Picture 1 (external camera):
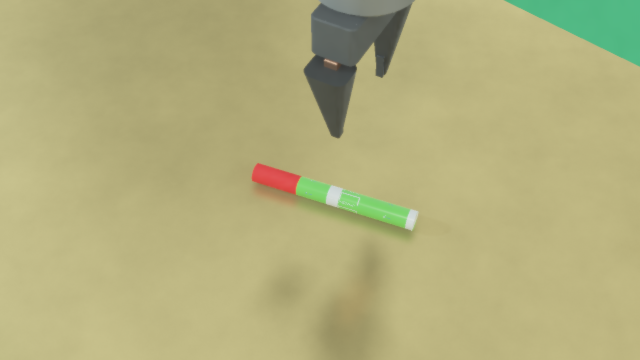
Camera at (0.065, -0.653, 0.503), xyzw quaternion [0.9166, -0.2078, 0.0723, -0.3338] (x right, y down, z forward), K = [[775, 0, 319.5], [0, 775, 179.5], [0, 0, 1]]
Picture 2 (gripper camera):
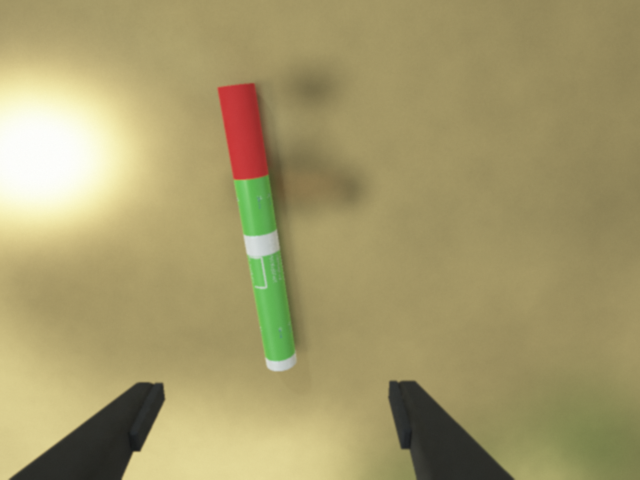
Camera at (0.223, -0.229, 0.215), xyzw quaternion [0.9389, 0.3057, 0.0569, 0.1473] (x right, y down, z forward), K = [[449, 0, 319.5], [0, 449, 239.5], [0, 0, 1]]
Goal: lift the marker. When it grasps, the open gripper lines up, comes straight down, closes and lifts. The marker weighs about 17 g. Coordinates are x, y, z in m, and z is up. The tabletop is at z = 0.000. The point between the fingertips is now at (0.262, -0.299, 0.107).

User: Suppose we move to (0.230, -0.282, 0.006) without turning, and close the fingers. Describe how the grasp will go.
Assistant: It's held firmly, and lifts cleanly.

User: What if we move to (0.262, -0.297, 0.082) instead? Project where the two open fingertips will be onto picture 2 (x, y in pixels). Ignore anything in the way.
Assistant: (191, 338) and (379, 337)

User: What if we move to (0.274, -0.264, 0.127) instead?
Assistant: (262, 362) and (538, 360)
